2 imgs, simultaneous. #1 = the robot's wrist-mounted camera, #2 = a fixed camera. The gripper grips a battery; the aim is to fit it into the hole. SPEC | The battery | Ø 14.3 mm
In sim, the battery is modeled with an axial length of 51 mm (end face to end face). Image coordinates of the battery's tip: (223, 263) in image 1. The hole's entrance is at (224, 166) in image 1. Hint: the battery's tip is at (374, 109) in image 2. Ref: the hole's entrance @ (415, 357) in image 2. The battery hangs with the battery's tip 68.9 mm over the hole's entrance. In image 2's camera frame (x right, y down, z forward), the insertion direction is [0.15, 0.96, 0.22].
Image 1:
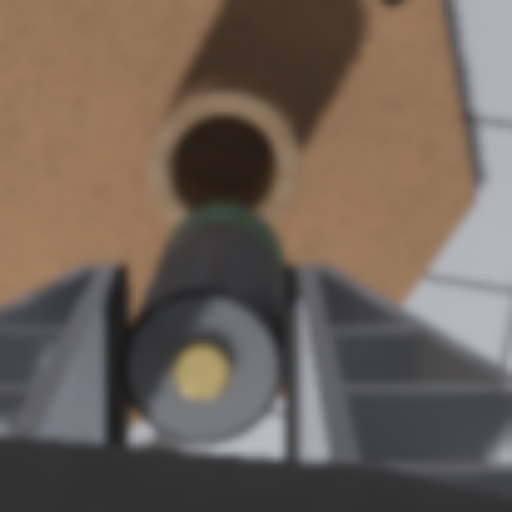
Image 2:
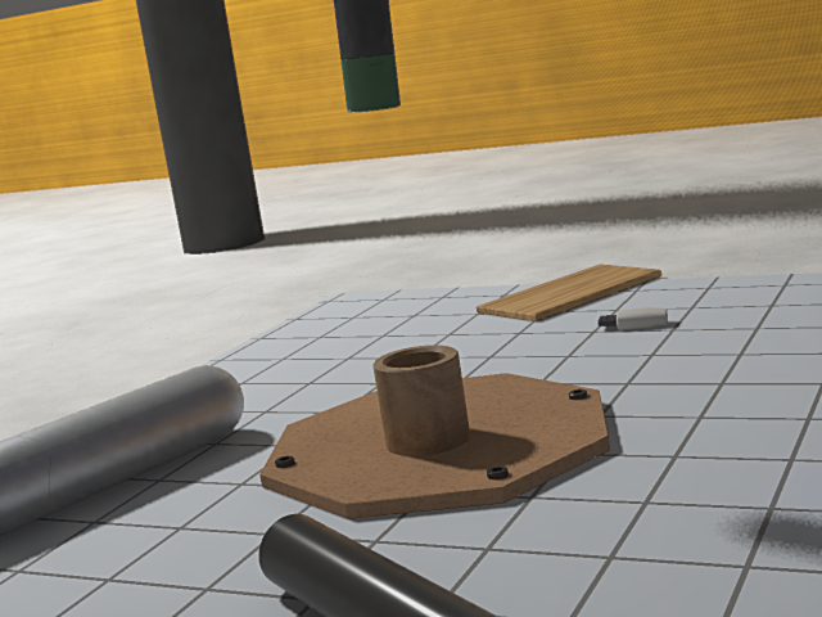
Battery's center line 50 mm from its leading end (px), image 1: (202, 368)
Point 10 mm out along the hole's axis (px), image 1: (223, 176)
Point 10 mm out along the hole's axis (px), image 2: (410, 322)
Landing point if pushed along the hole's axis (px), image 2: (412, 358)
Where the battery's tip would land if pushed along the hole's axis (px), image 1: (230, 170)

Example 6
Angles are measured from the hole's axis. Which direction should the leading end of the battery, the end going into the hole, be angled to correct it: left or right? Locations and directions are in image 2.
right

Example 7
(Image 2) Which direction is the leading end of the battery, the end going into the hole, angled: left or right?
left

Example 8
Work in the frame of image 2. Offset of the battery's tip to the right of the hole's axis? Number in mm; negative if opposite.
-0.9

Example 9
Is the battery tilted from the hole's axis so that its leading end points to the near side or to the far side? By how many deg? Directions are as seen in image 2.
Near side, 1 deg

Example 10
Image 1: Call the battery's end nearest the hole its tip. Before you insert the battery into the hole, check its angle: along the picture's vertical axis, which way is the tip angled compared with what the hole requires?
Down

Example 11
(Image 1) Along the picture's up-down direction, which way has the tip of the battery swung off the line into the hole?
Downward
